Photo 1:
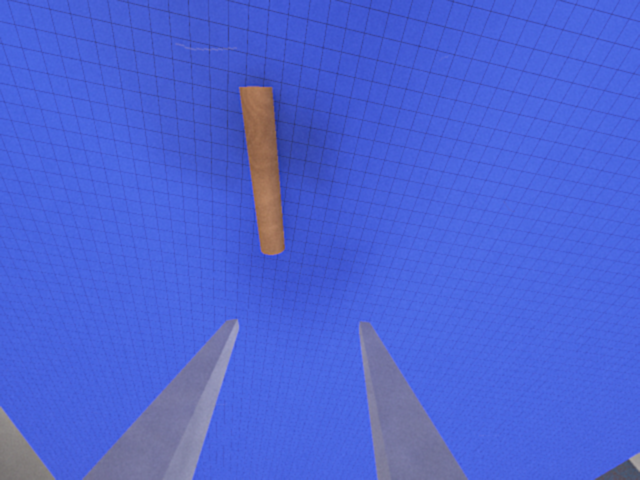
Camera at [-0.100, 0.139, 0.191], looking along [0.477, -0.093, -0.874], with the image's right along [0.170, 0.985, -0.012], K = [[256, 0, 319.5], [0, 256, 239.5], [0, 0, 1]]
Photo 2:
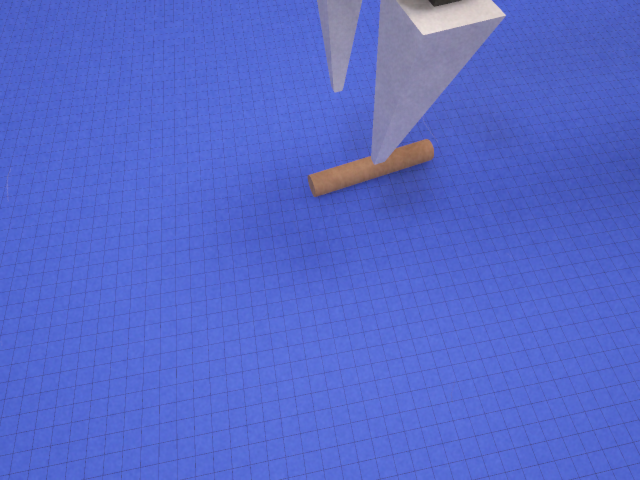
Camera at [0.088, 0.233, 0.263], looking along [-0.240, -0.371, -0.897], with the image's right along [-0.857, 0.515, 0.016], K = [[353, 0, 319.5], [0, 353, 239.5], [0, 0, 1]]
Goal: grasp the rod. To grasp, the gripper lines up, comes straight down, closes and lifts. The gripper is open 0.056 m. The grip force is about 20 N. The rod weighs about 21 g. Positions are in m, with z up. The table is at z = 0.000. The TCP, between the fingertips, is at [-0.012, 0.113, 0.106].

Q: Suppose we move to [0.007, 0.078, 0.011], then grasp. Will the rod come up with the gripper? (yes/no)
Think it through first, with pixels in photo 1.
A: Open fingertips: [239, 256] and [306, 257]
Their height above the table: 0.011 m
Way in: clear.
Between the pads: nothing. They close 0.004 m to the side of it.
Answer: no

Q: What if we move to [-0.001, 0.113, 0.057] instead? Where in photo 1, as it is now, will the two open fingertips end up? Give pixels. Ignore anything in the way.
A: [265, 277] and [351, 278]

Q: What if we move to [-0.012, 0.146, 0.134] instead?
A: [305, 373] and [462, 376]

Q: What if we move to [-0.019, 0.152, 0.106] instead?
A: [318, 301] and [447, 303]

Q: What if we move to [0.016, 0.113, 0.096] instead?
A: [260, 345] and [361, 346]

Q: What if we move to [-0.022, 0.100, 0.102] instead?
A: [207, 304] and [327, 306]

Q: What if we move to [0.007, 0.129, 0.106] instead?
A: [281, 346] and [395, 348]

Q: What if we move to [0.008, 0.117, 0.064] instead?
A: [274, 293] and [361, 294]

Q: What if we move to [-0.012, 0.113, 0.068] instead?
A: [257, 273] and [351, 275]
